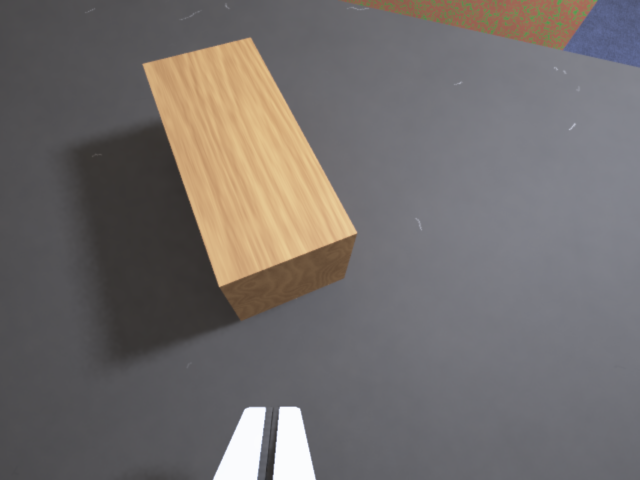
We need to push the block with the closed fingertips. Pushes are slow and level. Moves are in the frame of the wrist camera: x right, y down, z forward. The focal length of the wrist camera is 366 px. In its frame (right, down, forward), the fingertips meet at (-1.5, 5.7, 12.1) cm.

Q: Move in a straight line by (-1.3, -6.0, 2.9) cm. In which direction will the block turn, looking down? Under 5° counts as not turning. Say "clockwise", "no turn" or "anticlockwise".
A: no turn

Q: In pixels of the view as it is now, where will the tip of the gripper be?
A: (250, 232)

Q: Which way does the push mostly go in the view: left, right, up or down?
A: up

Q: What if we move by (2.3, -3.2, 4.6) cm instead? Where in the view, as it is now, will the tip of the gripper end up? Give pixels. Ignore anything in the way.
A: (337, 294)

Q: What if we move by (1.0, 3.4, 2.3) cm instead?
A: (306, 471)

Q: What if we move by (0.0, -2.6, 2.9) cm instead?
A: (282, 314)

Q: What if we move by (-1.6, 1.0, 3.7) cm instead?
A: (247, 395)

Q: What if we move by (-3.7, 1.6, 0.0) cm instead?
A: (160, 460)

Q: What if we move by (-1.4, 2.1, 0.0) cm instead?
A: (231, 475)
